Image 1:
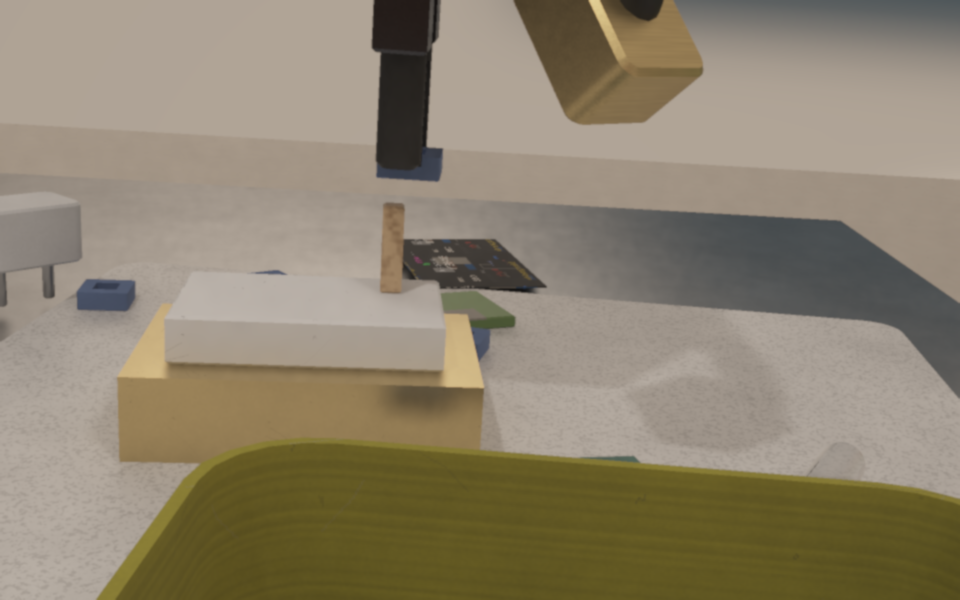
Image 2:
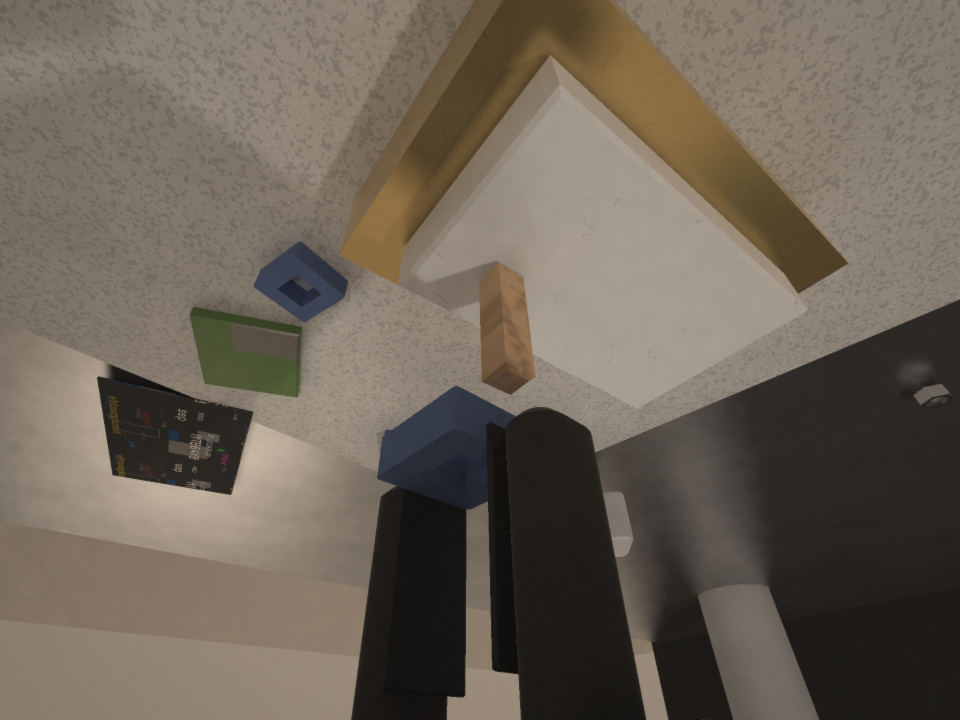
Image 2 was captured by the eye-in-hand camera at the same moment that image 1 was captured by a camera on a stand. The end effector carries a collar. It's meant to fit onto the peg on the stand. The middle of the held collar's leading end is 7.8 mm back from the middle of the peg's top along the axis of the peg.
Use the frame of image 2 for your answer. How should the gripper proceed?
Turn the collar 5° anticlockwise, as seen from its tail end. Move the collar 7.5 mm to the right and 2.4 mm nearer to the camera. Then guide it straight on.
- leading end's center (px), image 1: x=409, y=174
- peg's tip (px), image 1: x=394, y=204
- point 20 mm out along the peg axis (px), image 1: x=396, y=135
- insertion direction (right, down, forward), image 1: [-0.06, 0.96, 0.28]
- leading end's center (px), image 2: x=462, y=433
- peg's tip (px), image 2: x=508, y=382
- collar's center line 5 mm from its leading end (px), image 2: x=462, y=462
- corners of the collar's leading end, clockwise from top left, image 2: x=380, y=436, x=455, y=383, x=546, y=430, x=468, y=472
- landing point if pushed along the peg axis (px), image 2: x=463, y=393
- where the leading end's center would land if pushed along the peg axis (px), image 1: x=408, y=200
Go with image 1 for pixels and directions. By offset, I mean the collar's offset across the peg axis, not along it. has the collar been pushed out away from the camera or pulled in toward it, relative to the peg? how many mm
pushed out away from the camera, 6.7 mm
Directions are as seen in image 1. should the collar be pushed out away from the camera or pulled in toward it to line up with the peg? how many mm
pulled in toward the camera, 6.7 mm
